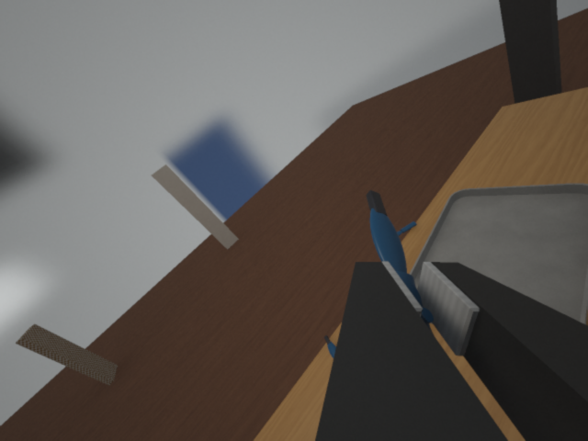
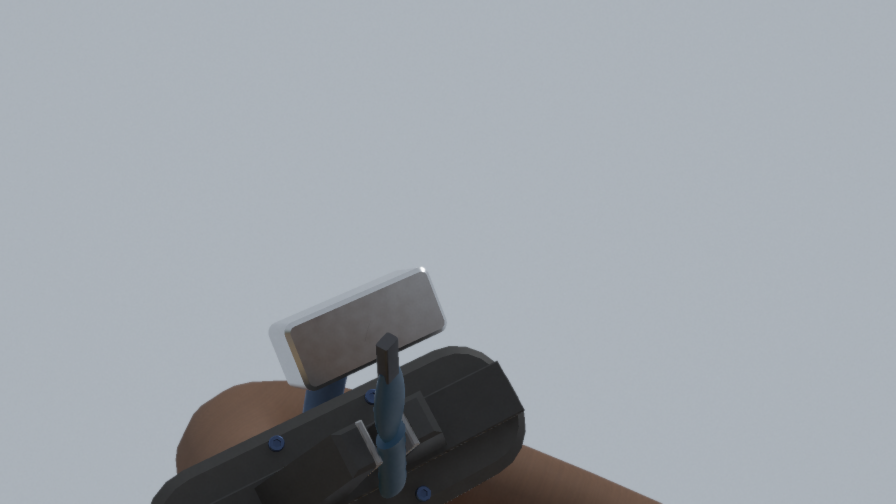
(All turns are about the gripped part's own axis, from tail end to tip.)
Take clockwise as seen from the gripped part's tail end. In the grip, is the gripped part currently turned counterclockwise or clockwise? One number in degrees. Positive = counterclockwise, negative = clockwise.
-22
